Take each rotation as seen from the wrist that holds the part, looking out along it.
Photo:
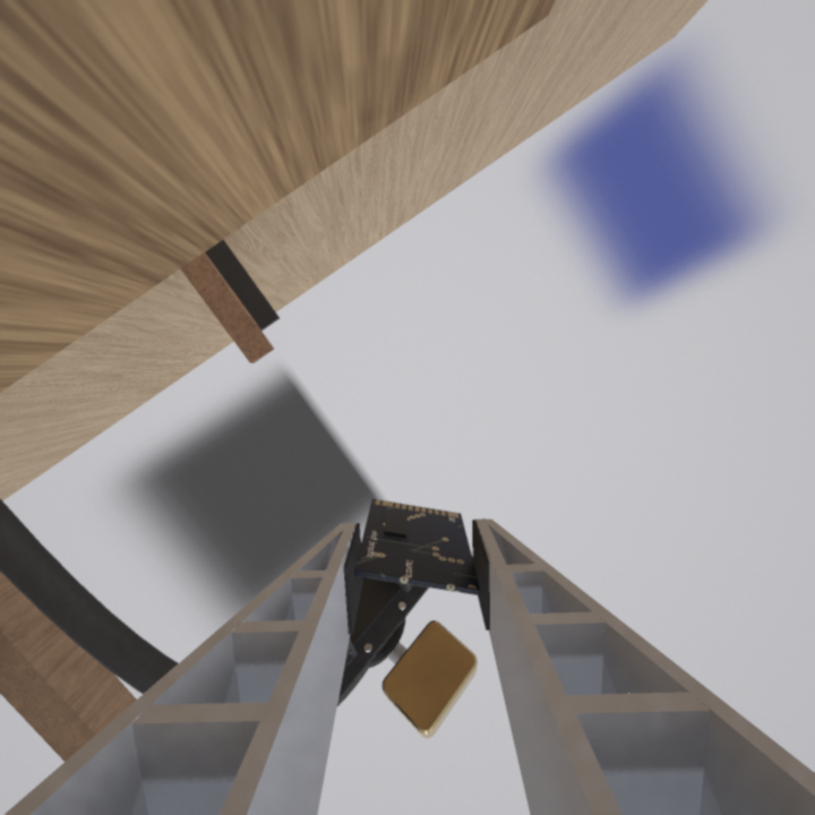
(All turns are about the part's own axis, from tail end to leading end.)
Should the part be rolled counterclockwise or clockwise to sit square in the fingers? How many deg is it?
12 degrees counterclockwise
